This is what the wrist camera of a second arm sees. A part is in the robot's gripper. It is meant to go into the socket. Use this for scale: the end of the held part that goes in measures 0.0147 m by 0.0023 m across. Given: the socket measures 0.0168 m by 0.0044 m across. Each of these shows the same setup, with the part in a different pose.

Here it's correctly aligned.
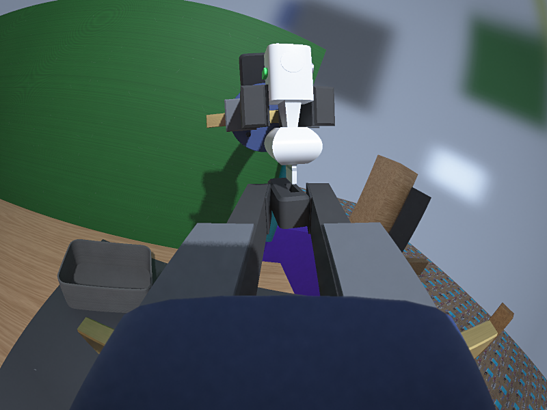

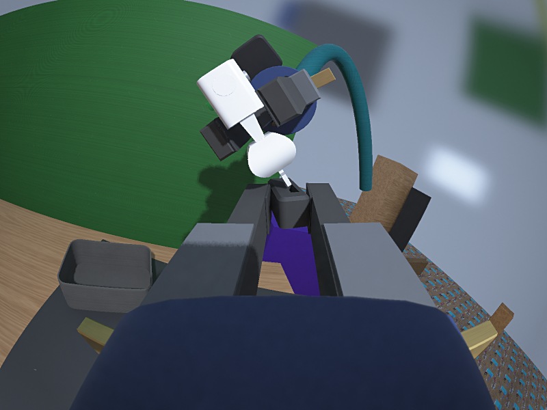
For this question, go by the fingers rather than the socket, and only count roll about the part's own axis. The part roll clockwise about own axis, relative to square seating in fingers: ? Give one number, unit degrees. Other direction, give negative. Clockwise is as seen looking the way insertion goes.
-22

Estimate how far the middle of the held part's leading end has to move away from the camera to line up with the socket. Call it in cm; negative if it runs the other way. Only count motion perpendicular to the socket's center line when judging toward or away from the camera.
-0.38
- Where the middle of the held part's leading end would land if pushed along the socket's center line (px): (287, 186)
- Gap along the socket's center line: 0.23 cm

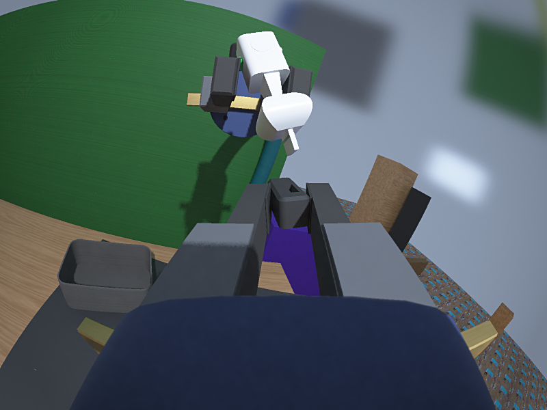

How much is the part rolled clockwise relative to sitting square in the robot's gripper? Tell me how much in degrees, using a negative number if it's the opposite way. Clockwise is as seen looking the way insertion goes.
5

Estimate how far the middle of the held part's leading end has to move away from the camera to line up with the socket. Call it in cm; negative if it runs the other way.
0.48
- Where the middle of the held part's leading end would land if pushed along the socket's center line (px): (293, 190)
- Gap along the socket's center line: 1.97 cm

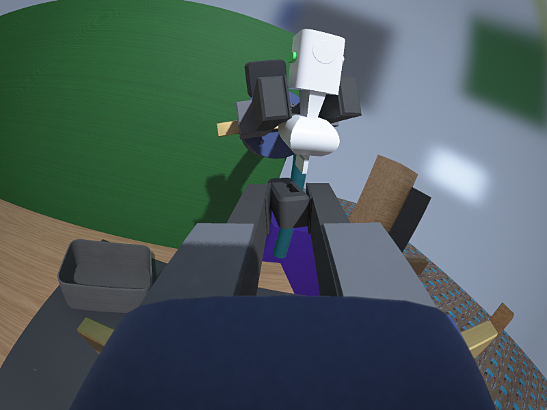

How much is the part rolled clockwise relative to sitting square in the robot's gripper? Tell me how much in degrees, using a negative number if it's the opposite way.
1

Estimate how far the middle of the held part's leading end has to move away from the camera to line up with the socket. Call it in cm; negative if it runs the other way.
-0.18
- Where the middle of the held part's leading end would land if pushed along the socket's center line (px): (300, 186)
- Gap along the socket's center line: 1.00 cm

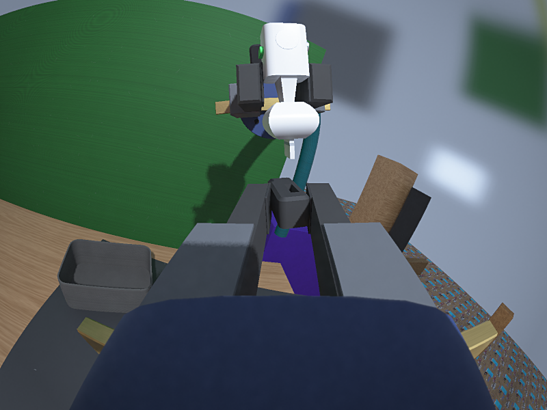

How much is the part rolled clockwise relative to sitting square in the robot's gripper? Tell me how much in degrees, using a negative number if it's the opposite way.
-5

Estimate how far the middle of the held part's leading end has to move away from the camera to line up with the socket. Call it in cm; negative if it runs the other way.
-0.20
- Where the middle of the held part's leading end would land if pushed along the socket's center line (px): (290, 186)
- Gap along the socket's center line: 1.66 cm

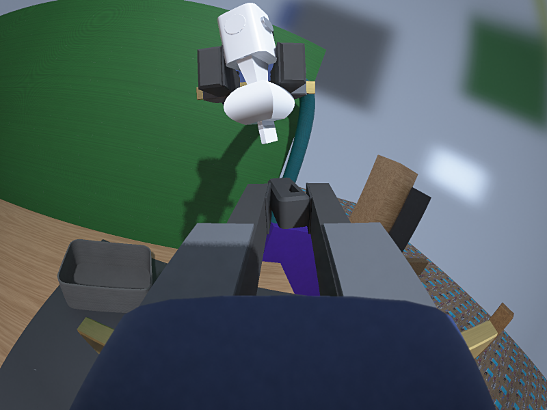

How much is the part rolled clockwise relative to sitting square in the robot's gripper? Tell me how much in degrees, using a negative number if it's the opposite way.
25

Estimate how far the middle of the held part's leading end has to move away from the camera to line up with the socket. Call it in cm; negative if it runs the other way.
0.75
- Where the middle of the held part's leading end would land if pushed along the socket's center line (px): (272, 192)
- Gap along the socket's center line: 2.56 cm

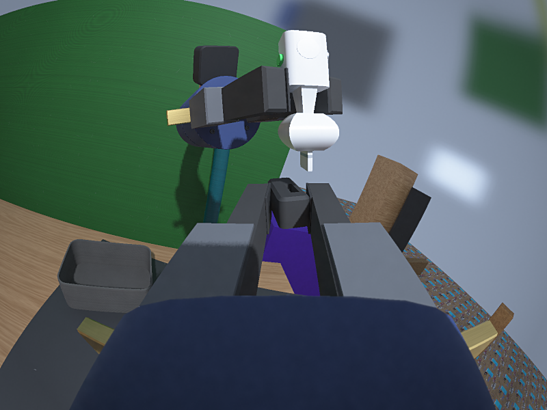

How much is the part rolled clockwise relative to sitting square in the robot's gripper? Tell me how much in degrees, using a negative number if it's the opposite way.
25

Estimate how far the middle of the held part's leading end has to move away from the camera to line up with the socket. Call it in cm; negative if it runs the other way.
0.08
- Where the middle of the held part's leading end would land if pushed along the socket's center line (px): (306, 188)
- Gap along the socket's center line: 1.06 cm
